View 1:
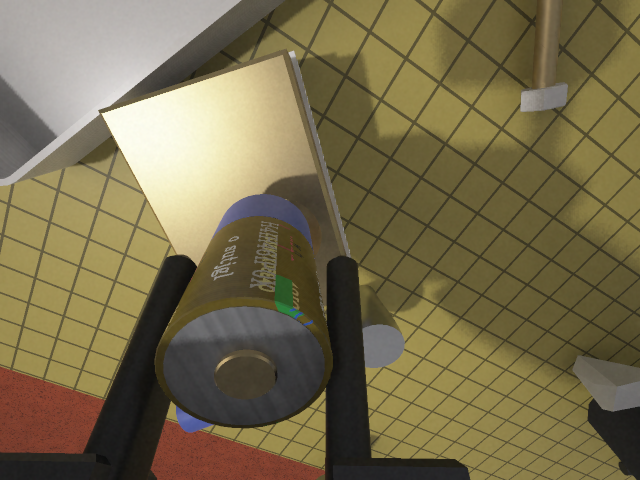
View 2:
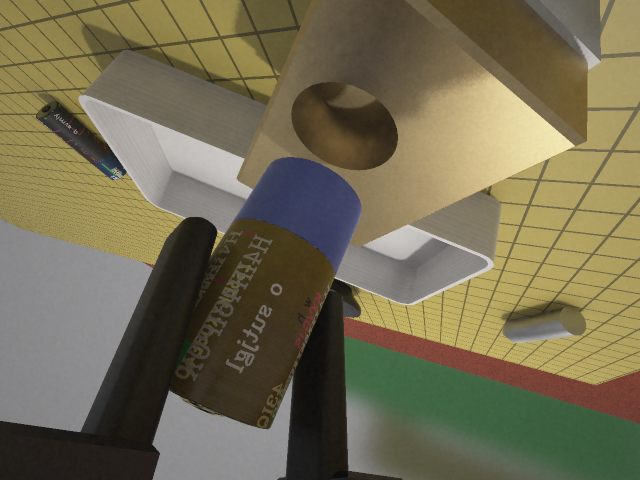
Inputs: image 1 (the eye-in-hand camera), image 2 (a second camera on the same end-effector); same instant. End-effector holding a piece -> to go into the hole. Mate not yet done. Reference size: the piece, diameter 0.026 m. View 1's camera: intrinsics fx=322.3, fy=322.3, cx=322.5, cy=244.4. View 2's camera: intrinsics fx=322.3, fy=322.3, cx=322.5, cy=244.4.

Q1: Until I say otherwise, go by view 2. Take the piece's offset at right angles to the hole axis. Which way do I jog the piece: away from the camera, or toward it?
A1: toward

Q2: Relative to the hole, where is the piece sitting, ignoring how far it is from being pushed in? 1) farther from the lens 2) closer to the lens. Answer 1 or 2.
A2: 1

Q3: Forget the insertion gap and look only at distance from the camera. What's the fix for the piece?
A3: Move it toward the camera.

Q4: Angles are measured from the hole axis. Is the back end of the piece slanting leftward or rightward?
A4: It slants leftward.

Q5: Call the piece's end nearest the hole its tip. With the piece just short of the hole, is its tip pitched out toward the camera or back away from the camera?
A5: Back away from the camera

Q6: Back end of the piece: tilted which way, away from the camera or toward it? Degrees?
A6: Toward the camera, 2°

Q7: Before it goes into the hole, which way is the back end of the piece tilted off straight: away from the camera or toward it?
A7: The back end is tilted 2° toward the camera.
